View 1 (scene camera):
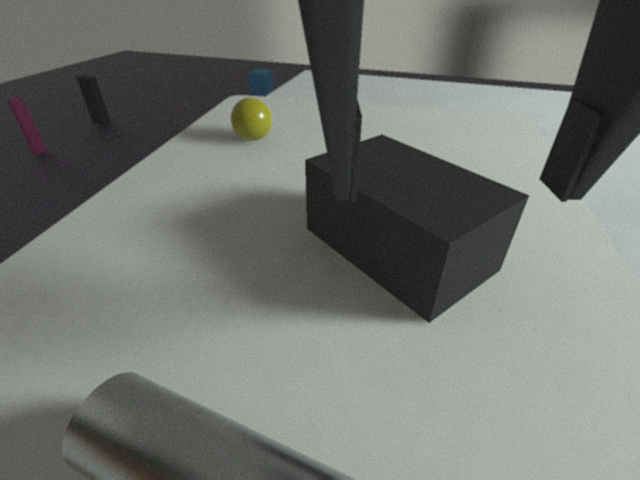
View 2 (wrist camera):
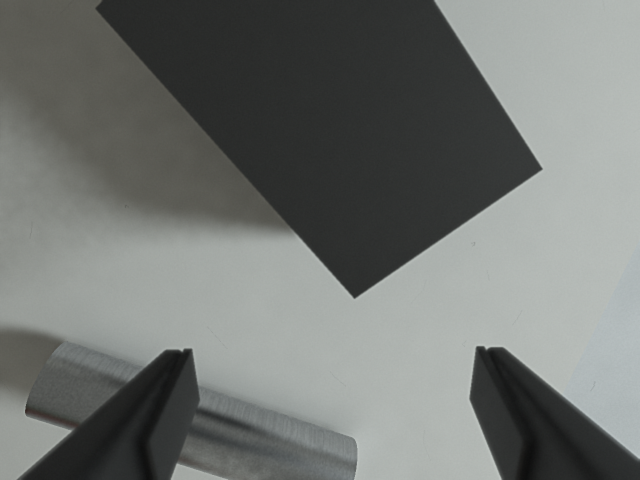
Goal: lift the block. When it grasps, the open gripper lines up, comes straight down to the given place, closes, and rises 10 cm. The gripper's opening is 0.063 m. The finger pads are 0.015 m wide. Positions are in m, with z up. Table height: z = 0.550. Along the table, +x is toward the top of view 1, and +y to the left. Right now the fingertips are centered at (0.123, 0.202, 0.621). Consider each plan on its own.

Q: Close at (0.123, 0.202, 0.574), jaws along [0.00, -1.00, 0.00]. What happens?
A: A finger catches its edge, and pushes it aside.

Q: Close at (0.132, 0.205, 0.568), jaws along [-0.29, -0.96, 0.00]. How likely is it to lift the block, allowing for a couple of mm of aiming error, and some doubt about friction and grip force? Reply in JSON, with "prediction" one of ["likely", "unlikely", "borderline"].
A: {"prediction": "unlikely"}

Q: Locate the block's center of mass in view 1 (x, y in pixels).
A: (402, 214)

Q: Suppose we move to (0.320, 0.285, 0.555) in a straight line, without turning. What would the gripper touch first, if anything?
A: The block
